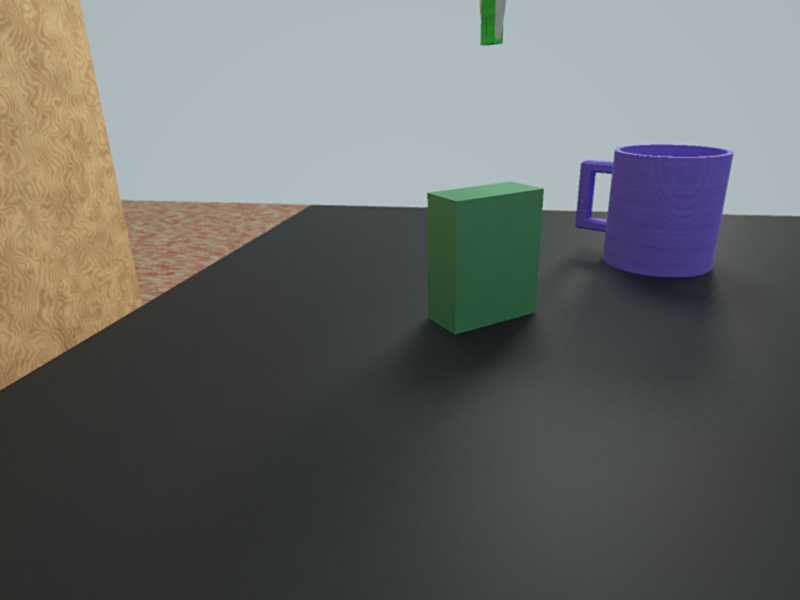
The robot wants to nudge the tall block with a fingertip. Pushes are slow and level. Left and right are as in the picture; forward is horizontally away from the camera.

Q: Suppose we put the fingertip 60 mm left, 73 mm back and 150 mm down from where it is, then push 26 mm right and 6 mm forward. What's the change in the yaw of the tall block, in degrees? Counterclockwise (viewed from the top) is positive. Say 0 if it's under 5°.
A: 0
